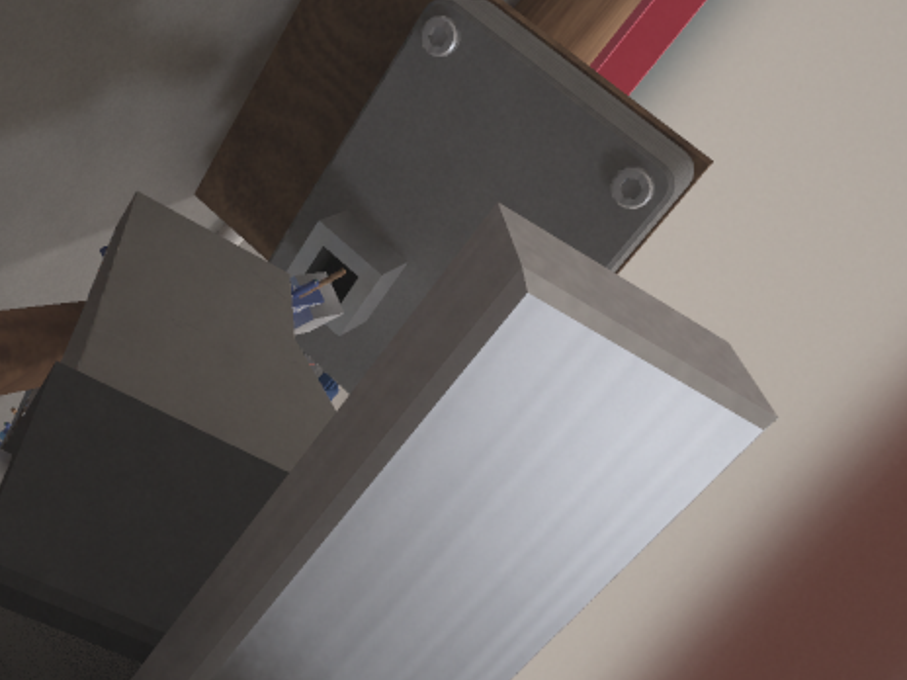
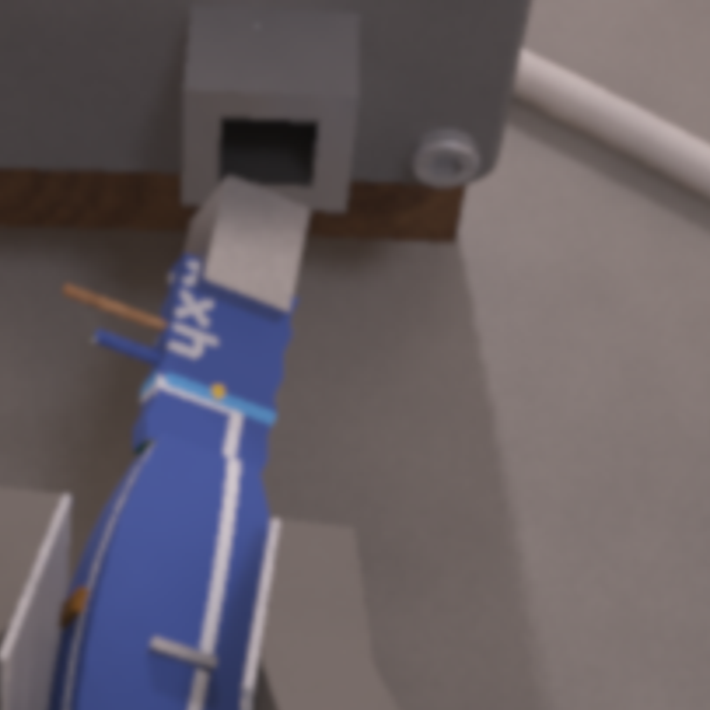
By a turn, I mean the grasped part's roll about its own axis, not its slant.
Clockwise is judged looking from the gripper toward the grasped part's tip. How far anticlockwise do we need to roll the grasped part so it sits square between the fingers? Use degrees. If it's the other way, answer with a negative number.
23
